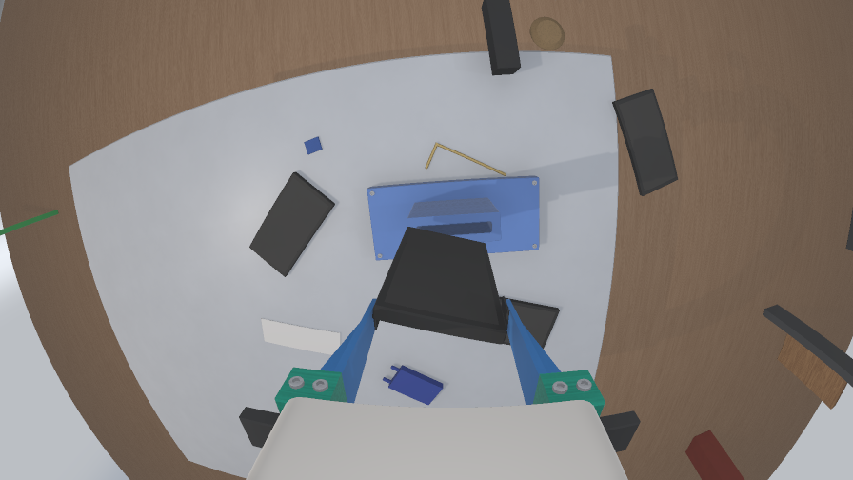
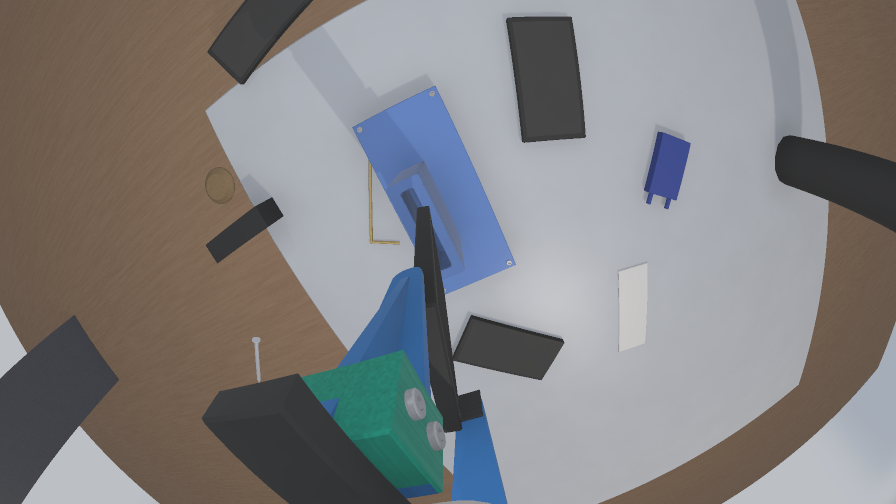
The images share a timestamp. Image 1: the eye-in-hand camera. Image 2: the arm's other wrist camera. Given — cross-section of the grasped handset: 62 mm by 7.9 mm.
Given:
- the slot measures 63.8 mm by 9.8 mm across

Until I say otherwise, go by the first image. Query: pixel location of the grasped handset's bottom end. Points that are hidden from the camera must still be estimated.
(445, 239)

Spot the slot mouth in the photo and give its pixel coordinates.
(454, 229)

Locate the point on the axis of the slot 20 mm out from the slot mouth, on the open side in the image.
(455, 236)

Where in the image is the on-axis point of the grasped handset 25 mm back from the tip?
(445, 250)

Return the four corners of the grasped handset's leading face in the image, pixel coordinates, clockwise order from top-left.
(408, 227), (484, 243), (482, 250), (406, 234)

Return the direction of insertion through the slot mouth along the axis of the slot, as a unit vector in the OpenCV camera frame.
[0.05, -0.29, 0.96]

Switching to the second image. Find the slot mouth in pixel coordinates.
(426, 231)

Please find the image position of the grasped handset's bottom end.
(431, 252)

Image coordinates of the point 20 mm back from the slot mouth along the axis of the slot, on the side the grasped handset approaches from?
(425, 240)

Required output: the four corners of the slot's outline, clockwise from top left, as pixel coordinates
(399, 193), (412, 187), (452, 266), (440, 271)

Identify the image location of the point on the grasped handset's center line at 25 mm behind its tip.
(432, 268)

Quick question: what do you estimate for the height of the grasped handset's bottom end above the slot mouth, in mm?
24 mm

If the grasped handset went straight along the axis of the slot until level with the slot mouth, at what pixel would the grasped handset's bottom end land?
(432, 239)

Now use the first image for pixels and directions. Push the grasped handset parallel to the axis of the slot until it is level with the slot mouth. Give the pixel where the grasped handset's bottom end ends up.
(445, 230)

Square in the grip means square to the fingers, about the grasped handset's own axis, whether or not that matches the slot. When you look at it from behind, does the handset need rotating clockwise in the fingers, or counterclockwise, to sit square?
counterclockwise

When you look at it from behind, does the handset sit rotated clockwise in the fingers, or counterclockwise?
clockwise

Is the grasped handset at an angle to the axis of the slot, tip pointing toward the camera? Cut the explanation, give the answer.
yes

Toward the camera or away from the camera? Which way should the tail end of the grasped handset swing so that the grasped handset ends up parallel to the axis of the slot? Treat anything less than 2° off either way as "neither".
toward

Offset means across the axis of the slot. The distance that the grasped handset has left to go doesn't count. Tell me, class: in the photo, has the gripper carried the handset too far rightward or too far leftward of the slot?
It has carried it too far leftward.

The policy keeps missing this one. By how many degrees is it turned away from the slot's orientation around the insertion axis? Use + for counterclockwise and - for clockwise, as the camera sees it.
-16°

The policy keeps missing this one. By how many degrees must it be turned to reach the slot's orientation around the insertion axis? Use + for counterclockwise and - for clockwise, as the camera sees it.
16°

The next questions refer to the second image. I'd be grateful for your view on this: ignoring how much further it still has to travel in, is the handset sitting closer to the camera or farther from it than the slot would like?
farther

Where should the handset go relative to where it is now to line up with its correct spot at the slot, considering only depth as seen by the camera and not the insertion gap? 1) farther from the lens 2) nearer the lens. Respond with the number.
2

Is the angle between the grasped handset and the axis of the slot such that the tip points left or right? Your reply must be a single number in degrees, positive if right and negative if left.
-3

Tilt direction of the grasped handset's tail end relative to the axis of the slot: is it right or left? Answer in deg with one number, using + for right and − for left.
3
